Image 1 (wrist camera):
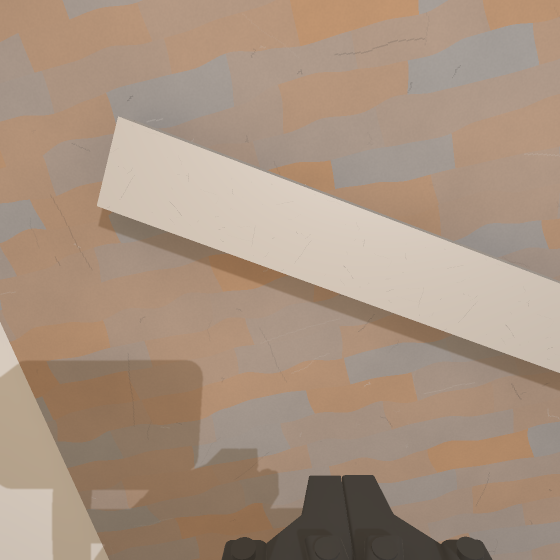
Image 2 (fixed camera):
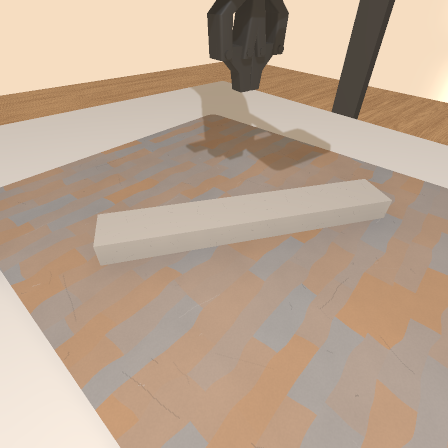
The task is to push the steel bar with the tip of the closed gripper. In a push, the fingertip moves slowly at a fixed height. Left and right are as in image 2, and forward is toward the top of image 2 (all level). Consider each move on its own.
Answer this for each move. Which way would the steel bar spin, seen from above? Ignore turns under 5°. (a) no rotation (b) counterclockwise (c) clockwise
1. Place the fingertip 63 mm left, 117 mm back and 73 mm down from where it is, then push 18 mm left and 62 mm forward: c
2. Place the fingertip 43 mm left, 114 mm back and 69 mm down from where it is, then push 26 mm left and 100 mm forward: c
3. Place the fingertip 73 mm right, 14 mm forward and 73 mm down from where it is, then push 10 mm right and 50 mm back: c
